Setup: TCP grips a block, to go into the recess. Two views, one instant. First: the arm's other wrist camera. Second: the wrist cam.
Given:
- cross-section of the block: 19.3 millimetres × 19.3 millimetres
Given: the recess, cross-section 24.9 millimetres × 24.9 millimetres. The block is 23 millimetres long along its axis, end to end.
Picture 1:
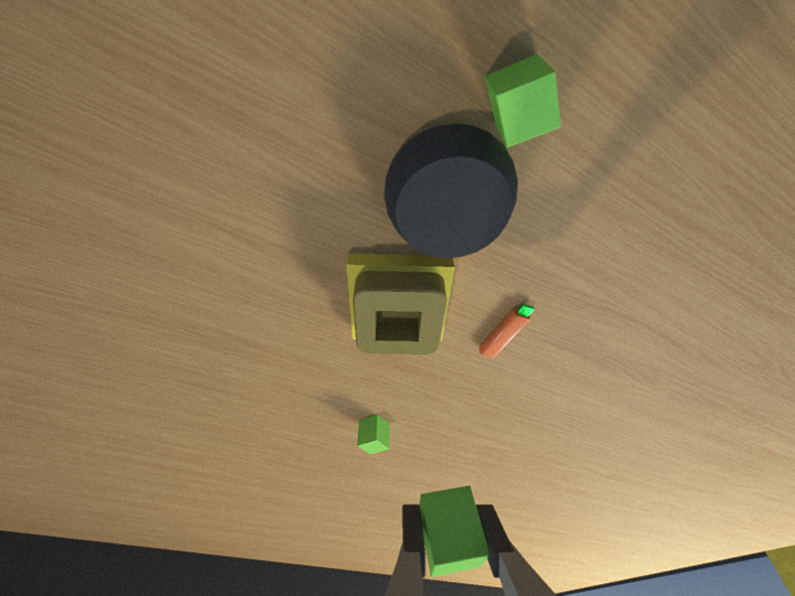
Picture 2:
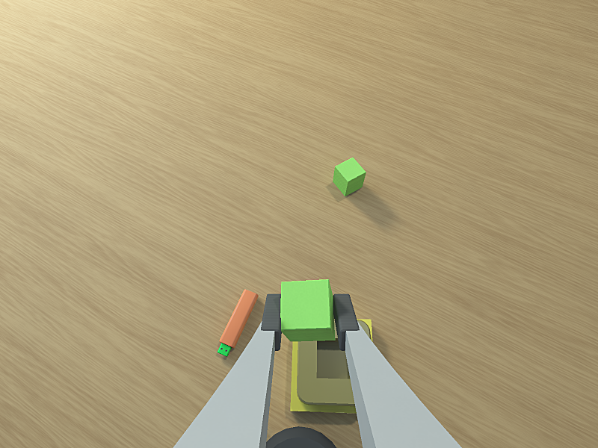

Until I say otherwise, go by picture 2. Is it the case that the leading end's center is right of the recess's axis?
no
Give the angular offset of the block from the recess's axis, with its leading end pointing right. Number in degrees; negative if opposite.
9
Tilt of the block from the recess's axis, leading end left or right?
right
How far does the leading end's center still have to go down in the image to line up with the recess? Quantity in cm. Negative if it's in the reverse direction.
0.4
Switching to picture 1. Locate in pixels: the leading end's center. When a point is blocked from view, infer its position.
(443, 497)
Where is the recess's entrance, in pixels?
(397, 326)
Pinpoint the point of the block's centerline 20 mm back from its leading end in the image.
(456, 556)
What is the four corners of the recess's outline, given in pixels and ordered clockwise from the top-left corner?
(374, 310), (421, 311), (418, 341), (375, 340)
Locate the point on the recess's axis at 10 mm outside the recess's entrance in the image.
(397, 341)
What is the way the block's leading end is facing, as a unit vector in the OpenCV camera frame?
[-0.16, -0.70, 0.70]
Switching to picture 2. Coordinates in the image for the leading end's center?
(312, 318)
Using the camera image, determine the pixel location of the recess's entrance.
(335, 357)
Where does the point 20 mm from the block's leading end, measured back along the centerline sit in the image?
(306, 306)
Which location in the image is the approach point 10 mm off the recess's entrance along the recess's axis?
(337, 355)
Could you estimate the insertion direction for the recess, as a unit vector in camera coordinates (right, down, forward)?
[0.00, 0.48, 0.88]
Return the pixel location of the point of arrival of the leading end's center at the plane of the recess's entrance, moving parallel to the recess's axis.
(308, 351)
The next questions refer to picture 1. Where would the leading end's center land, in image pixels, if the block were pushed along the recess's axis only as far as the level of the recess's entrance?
(430, 331)
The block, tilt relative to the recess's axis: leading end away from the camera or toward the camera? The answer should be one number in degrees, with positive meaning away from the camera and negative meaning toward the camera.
-1
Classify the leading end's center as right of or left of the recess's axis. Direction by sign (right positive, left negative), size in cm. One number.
1.8
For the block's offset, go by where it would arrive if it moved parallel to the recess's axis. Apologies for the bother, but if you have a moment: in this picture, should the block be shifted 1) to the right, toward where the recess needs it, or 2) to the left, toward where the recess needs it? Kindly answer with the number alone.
2
